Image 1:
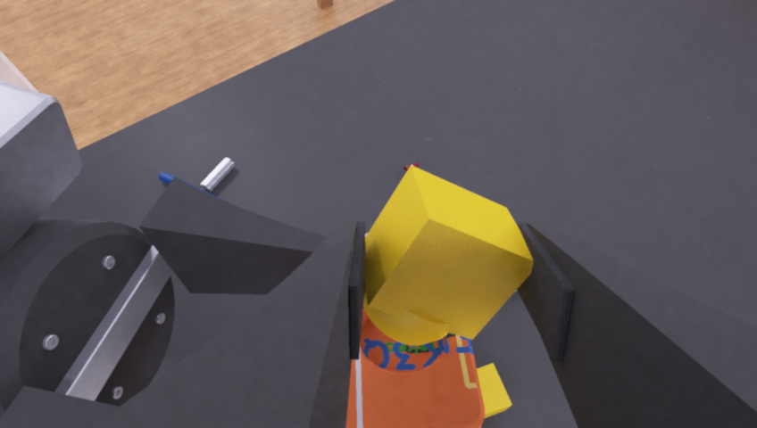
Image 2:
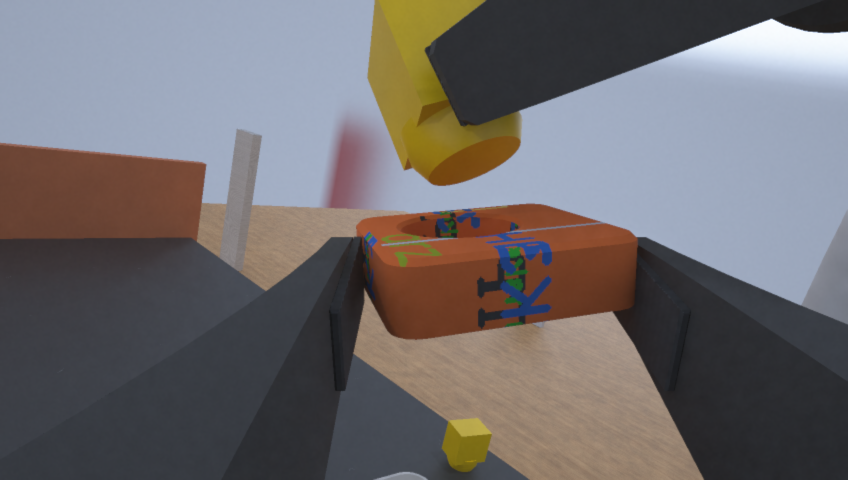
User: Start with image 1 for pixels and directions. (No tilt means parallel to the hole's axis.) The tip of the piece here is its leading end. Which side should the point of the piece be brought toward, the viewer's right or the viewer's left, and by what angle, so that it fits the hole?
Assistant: The viewer's right, 27°
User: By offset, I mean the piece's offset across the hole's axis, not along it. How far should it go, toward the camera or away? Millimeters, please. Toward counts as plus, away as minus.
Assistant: -3.9 mm
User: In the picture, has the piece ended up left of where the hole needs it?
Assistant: Yes
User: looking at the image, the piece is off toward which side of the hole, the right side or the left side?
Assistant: the left side
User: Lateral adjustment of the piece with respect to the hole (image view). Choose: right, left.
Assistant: Right
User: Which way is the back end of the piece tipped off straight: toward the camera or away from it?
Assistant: The back end is tipped away from the camera.
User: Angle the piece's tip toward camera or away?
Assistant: away
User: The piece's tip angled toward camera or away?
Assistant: toward
